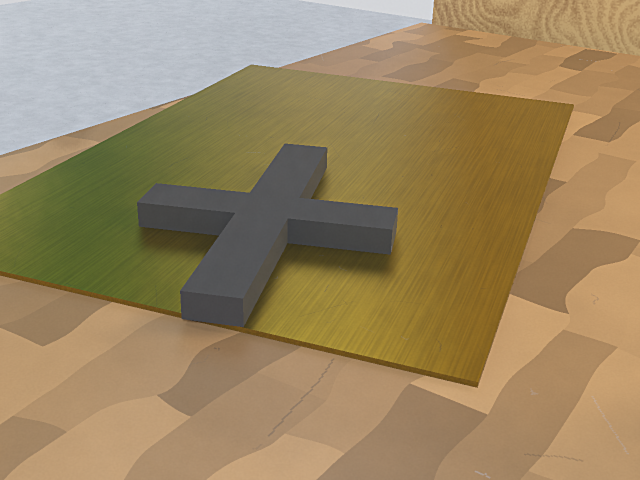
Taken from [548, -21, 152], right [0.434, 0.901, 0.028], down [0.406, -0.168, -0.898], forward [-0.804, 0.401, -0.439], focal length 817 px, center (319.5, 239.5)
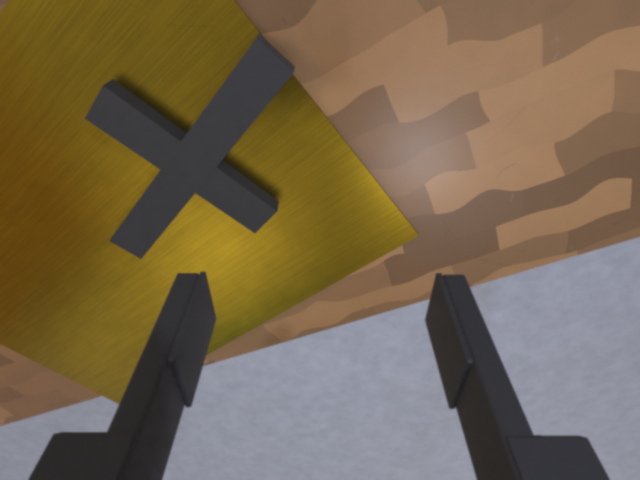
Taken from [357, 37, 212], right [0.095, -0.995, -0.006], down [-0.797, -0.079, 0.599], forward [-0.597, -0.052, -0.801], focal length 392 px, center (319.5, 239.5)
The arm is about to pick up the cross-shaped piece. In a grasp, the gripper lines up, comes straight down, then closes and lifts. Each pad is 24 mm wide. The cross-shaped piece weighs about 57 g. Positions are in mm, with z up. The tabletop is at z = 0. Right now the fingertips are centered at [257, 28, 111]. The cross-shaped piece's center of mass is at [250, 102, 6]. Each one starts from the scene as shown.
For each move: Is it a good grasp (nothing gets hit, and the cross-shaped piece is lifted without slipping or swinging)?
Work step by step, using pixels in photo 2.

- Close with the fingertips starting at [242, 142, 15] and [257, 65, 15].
Open fingertips: [116, 177] and [252, 165]
Their height above the table: 15 mm
Way in: clear.
Between the pads: nothing. They close 3 mm short of it.
Answer: No.

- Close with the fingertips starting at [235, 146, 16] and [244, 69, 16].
Open fingertips: [110, 189] and [246, 186]
Their height above the table: 16 mm
Way in: clear.
Between the pads: nothing. They close 5 mm short of it.
Answer: No.
